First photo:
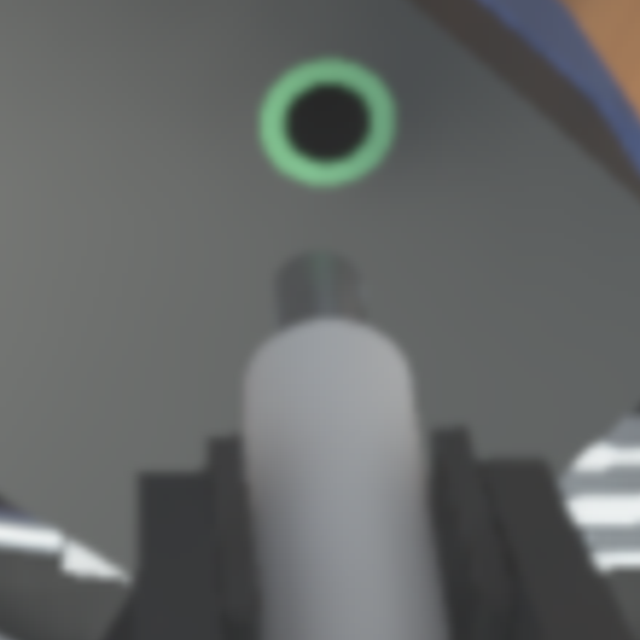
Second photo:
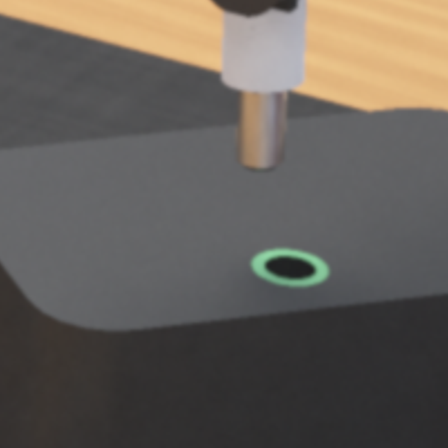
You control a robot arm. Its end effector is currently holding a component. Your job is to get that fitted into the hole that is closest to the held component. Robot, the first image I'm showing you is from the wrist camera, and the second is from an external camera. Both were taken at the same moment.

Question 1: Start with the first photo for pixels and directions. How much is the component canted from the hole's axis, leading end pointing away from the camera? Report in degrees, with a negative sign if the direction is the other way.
-5
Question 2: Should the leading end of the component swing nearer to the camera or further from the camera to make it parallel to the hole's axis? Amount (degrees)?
Further, 5°
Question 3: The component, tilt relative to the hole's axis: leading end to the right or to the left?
Right
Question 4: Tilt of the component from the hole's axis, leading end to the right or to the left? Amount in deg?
Right, 3°
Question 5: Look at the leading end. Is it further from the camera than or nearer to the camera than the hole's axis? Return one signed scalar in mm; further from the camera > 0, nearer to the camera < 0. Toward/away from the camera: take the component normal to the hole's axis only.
5
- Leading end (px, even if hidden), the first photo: [316, 281]
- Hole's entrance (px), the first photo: [327, 123]
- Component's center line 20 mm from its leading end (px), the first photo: [336, 491]
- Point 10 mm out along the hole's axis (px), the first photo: [344, 187]
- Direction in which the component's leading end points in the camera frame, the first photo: [0.02, -0.62, 0.78]
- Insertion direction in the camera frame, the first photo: [-0.01, -0.55, 0.84]
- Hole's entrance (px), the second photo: [290, 267]
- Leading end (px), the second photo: [259, 165]
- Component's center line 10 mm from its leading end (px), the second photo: [262, 86]
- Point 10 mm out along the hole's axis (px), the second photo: [299, 192]
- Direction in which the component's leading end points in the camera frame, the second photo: [0.07, 0.93, 0.36]
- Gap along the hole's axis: 11 mm
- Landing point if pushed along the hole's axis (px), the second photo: [250, 248]
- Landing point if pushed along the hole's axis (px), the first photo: [300, 203]
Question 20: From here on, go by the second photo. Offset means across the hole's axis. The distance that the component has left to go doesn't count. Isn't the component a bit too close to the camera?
No
